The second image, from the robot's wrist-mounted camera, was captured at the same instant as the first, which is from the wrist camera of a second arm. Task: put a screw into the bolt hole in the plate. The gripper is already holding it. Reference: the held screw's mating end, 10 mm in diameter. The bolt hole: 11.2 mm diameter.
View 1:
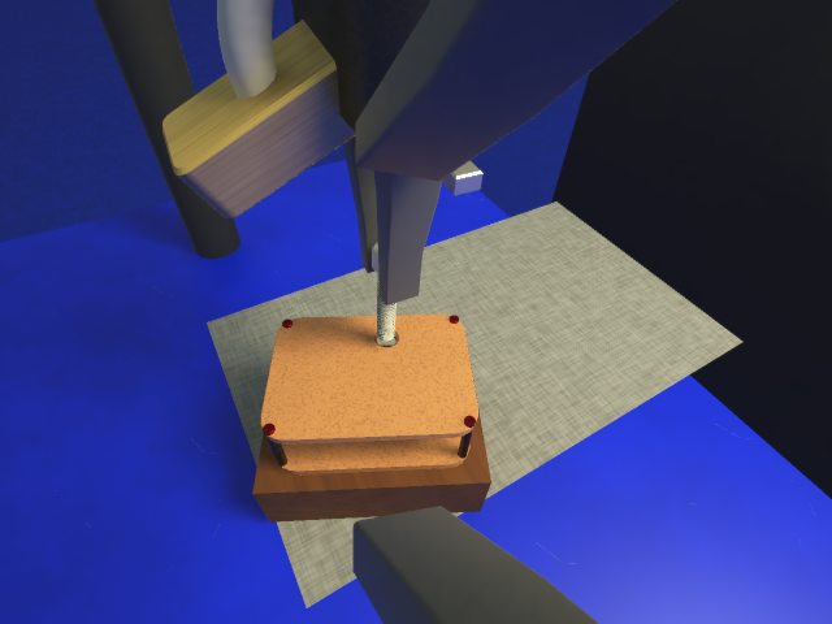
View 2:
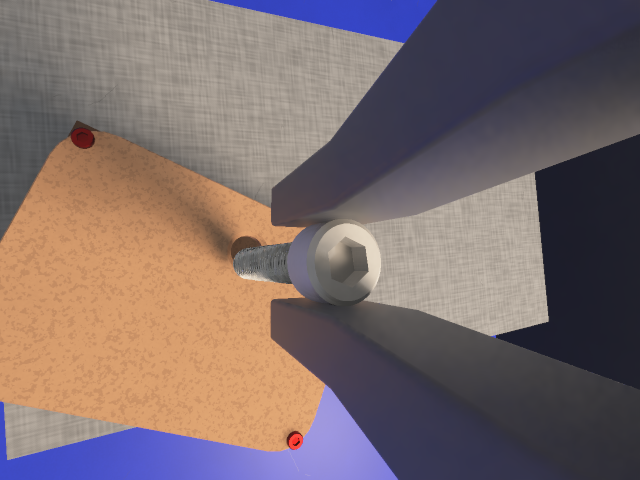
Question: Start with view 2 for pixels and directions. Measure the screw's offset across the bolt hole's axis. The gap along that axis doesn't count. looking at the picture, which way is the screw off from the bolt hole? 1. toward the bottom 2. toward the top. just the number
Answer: 1
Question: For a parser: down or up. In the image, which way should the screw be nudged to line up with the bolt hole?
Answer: up
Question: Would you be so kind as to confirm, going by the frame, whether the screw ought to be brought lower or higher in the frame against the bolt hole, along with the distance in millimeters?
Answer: Higher, 4 mm
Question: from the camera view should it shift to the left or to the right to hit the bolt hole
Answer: to the right
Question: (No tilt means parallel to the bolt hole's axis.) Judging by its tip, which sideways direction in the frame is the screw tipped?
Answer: Left
